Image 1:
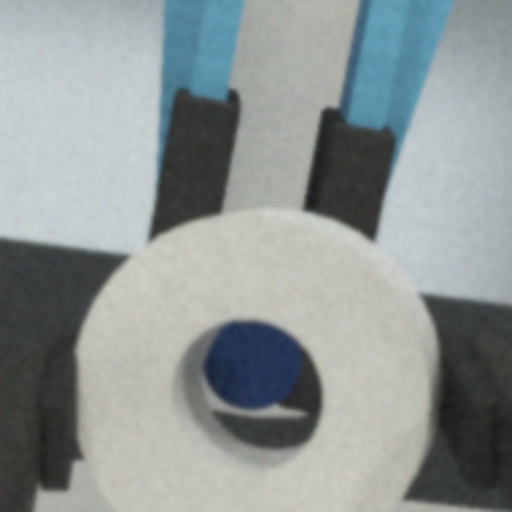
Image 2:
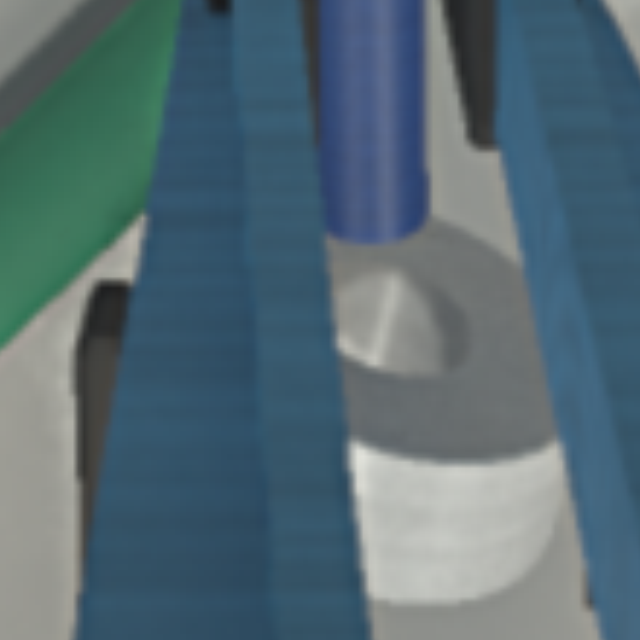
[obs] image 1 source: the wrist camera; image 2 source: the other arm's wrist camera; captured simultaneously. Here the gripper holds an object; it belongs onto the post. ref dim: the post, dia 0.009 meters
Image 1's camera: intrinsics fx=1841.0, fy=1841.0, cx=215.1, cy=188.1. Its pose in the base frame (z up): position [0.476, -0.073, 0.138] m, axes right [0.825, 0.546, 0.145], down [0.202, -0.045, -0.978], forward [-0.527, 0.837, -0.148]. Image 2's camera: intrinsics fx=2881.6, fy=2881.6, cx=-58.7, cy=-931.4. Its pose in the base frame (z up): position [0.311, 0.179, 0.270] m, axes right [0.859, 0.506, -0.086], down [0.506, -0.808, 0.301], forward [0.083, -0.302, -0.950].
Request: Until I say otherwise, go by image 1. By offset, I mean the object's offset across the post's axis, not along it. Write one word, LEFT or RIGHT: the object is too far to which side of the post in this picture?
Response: RIGHT

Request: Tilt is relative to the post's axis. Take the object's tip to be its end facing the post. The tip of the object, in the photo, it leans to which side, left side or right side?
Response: right

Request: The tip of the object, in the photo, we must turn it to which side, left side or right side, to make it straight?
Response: left
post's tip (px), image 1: (251, 361)
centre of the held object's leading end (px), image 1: (272, 378)
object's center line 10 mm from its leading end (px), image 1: (250, 393)
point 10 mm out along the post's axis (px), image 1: (256, 374)
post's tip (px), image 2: (364, 207)
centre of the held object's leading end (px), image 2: (388, 316)
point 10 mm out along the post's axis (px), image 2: (367, 335)
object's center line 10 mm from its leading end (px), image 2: (357, 435)
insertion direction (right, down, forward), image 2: [-0.04, -0.98, -0.17]
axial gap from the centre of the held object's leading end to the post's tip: 8.6 mm
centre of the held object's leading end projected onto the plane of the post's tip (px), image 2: (386, 205)
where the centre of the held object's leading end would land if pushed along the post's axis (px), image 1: (268, 366)

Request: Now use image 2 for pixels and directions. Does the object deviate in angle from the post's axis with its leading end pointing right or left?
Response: right

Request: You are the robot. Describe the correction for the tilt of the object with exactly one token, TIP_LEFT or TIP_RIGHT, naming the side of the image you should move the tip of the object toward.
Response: TIP_LEFT
